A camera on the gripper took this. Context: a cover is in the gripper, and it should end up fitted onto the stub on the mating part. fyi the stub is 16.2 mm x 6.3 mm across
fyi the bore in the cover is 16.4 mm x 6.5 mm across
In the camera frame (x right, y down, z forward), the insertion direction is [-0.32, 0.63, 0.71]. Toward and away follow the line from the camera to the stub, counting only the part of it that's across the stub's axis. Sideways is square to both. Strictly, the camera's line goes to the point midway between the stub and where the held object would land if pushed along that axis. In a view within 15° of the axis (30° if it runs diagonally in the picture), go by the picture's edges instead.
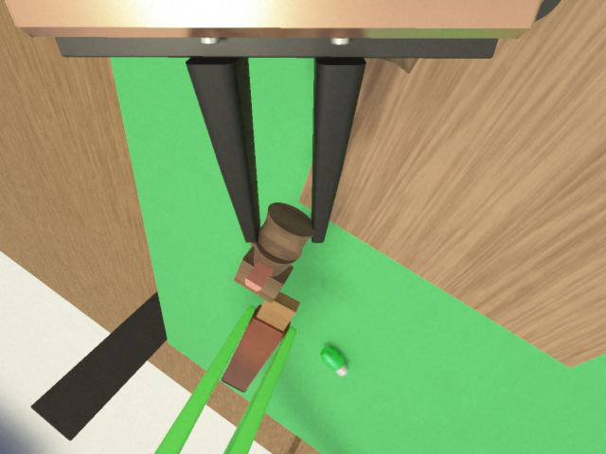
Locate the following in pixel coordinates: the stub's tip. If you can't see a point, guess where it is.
[283, 299]
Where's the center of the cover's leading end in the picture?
[257, 283]
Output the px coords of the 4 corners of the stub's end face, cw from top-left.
[271, 287], [300, 302], [296, 312], [266, 296]
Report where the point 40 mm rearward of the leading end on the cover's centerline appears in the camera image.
[284, 234]
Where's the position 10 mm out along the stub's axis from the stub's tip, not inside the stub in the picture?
[289, 289]
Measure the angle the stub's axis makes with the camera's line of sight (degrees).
33°
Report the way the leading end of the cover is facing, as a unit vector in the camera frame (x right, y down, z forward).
[-0.36, 0.62, 0.70]
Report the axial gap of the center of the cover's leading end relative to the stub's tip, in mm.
1.5 mm
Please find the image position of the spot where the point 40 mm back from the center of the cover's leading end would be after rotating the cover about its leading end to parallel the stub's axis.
[280, 233]
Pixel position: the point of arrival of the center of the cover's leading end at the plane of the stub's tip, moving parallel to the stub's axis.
[257, 285]
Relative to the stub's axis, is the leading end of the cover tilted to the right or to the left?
left
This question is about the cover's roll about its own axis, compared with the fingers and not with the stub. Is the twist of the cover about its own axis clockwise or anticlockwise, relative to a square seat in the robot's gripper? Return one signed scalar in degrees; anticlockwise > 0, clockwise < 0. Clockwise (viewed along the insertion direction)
-23
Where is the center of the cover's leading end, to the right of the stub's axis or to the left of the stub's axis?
left
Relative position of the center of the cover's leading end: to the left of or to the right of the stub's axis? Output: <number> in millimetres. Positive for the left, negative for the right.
14.8
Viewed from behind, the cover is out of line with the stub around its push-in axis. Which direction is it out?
Clockwise
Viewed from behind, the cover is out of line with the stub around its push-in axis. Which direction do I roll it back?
Counterclockwise
